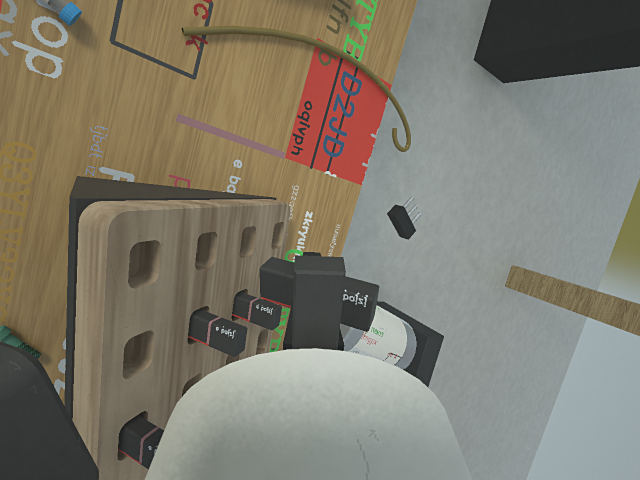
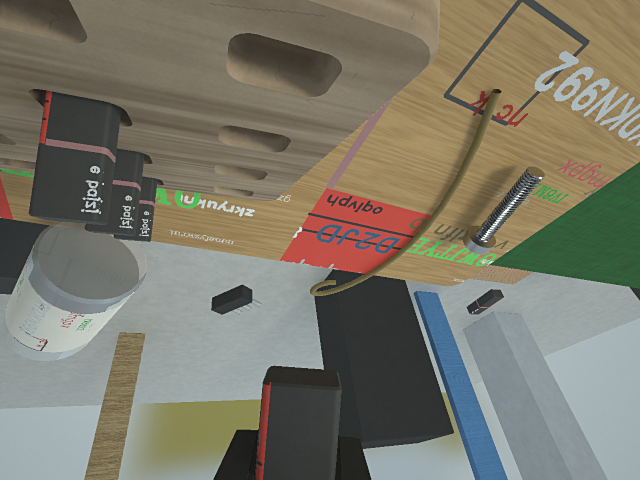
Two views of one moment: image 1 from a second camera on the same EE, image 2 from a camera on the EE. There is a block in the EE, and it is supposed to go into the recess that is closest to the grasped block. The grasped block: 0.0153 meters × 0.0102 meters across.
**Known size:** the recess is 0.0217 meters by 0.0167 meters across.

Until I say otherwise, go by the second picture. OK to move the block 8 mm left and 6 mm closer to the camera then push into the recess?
No. Tilt the block's back end 3° closer to the camera, pivoting on its tip. Roll it 18° clockwise, as seen from its back end. Then make that move, and push it straight in.
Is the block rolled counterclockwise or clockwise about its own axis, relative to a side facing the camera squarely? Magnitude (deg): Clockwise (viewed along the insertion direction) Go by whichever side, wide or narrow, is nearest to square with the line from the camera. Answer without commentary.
0°
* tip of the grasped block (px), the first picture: x=265, y=277
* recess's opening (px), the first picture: x=145, y=263
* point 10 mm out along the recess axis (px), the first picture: x=161, y=269
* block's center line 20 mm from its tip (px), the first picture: x=312, y=290
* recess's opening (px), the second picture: x=283, y=69
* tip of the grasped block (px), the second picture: x=302, y=375
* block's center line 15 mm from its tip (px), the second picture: x=296, y=451
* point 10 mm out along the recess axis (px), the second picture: x=279, y=118
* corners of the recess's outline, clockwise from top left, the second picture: x=230, y=26, x=349, y=59, x=320, y=100, x=224, y=78
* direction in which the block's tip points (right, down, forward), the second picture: [0.08, -1.00, 0.05]
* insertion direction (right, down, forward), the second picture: [0.06, -0.99, 0.09]
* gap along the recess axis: 61 mm
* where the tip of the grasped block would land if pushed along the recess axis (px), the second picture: x=321, y=90
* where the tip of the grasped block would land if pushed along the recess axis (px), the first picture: x=154, y=242
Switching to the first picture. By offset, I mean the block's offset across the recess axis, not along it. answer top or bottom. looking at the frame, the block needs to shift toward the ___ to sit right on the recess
bottom
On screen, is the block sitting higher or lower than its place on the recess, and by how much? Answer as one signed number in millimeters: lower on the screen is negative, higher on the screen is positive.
+11 mm
